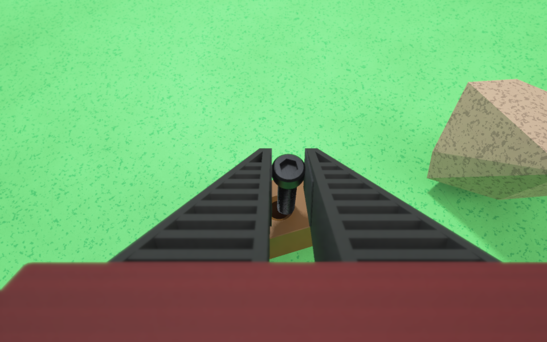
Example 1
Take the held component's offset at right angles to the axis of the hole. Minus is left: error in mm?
3.1 mm
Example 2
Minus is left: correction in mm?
-3.1 mm
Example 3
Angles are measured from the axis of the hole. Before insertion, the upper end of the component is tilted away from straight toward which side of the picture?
Right
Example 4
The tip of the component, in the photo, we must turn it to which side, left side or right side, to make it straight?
right
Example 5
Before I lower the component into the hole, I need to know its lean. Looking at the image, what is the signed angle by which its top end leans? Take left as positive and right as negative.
-2.4°
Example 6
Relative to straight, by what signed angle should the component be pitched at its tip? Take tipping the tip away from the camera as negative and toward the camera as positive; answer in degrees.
+4.7°
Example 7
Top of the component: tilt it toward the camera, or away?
Away
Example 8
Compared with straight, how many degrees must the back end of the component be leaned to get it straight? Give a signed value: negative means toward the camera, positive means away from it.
+4.7°
